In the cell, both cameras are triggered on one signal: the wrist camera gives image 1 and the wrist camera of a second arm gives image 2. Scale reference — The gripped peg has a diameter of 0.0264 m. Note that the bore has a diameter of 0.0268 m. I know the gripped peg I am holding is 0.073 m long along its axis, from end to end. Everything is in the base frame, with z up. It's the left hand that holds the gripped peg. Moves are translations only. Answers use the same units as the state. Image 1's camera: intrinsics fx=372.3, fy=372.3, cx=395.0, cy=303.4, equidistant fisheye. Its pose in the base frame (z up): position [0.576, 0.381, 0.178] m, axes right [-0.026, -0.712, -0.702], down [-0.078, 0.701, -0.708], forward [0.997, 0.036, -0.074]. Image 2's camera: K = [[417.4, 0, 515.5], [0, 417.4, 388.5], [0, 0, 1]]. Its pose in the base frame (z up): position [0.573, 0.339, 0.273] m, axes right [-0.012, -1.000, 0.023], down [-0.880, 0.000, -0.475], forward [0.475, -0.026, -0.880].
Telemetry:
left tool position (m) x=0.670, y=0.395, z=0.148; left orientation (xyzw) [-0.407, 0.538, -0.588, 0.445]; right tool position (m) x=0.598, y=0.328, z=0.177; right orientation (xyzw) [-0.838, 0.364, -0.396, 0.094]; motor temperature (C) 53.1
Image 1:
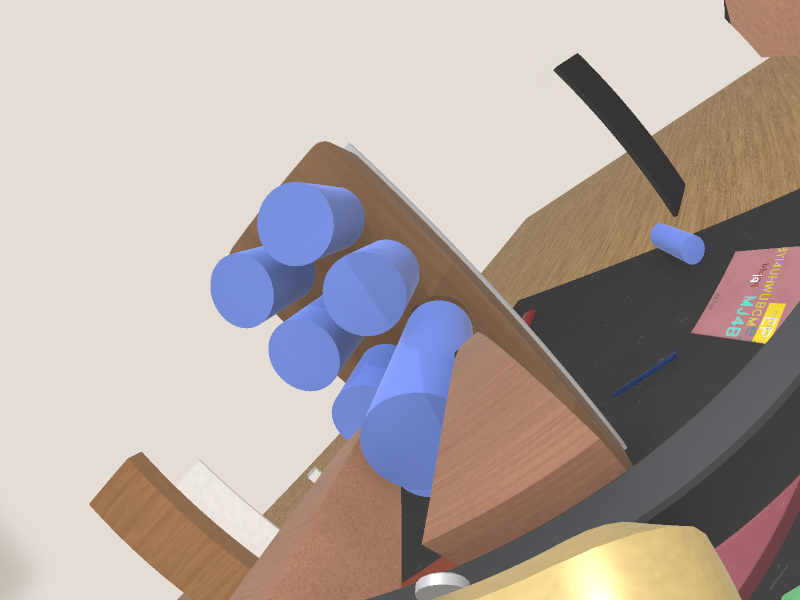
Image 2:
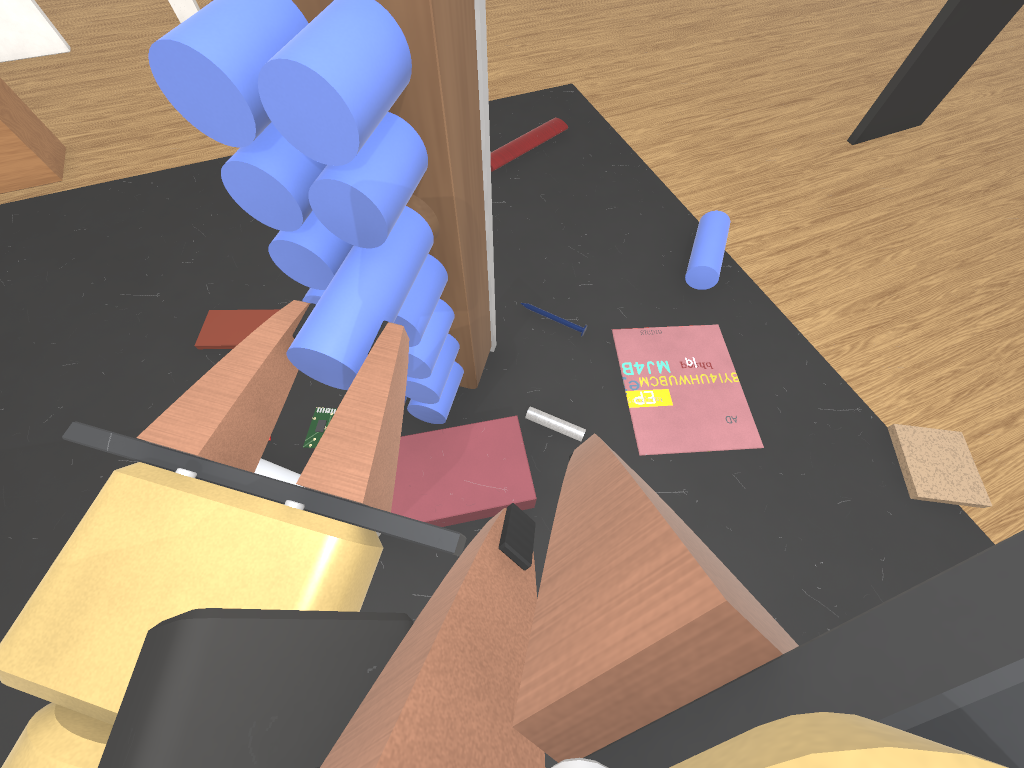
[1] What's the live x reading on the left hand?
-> 0.670
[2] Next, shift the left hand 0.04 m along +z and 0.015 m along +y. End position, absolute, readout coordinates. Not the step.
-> x=0.670, y=0.410, z=0.188
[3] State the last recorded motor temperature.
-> 53.1 C
